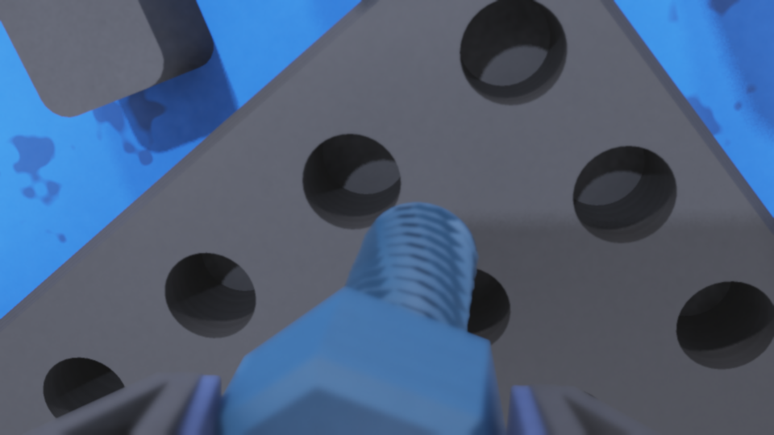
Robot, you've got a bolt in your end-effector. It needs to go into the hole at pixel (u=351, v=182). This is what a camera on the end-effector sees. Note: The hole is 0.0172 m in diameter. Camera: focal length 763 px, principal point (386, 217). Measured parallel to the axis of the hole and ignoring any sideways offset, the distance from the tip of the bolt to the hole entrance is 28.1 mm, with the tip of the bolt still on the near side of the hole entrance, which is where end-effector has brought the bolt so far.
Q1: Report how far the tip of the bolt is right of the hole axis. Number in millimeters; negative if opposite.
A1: 13.1
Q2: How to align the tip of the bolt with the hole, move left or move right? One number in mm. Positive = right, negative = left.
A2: -13.1
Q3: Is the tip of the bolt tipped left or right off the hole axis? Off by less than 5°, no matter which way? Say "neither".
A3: neither
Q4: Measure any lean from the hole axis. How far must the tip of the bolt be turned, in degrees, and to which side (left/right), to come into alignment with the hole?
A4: 3 degrees, left
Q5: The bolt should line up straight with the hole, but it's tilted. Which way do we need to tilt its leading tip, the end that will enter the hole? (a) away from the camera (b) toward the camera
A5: a
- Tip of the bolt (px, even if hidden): (420, 251)
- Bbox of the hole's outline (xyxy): [302, 133, 400, 229]
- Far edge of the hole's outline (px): (339, 227)
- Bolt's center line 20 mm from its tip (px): (396, 337)
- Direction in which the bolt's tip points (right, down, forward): [0.18, -0.46, 0.87]
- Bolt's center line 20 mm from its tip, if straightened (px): (414, 313)
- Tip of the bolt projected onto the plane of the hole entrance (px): (426, 193)
